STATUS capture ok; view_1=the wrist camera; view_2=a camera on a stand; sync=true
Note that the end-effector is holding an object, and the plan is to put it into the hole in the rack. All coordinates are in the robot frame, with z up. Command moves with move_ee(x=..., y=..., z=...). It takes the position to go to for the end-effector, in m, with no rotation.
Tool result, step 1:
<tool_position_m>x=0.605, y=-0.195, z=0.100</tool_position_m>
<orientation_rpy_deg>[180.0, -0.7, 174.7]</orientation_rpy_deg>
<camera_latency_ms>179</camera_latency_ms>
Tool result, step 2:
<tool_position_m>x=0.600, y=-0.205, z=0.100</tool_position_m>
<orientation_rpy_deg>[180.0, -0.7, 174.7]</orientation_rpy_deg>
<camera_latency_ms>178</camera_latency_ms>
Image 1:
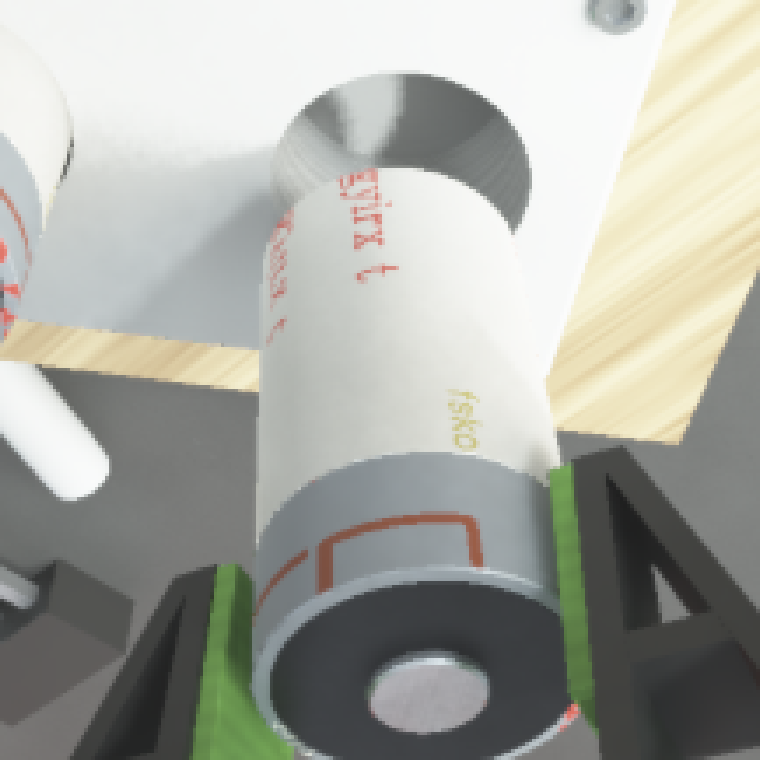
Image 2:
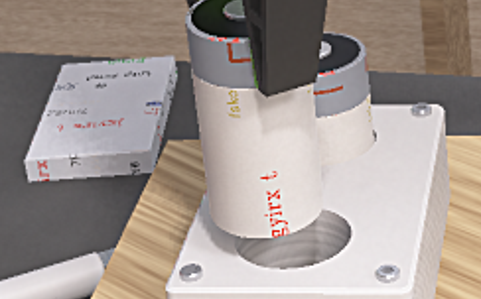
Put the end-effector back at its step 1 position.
move_ee(x=0.605, y=-0.195, z=0.100)
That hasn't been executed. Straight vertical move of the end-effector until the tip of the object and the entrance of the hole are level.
move_ee(x=0.600, y=-0.205, z=0.092)
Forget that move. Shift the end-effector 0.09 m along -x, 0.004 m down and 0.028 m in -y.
move_ee(x=0.510, y=-0.233, z=0.096)
